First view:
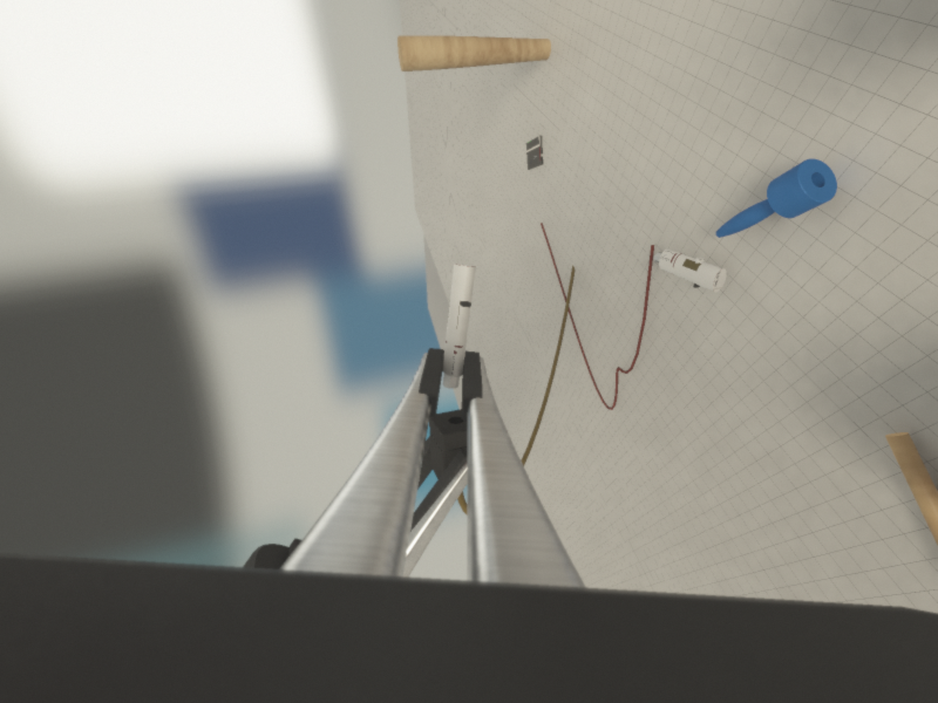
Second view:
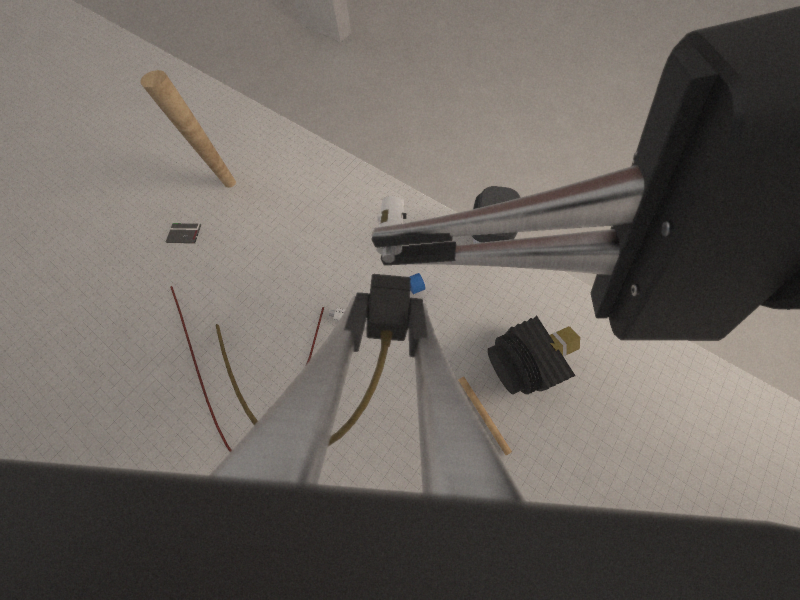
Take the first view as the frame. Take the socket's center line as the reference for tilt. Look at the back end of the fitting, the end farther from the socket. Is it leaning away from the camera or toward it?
Away
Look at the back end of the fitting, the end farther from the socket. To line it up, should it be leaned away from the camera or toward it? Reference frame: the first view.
Toward it
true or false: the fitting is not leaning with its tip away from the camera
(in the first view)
true
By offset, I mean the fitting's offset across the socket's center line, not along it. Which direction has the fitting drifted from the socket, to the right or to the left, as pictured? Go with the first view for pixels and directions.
It has drifted to the left.
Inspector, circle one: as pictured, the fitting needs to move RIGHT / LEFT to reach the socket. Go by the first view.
Right
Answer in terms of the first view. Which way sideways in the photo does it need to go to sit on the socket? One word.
right
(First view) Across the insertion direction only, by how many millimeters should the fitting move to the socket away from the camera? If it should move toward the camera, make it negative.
-1 mm
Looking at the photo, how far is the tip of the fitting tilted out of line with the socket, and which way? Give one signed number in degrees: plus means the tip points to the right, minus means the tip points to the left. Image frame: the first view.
-8°
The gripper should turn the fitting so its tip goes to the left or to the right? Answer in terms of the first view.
So the tip goes to the right.
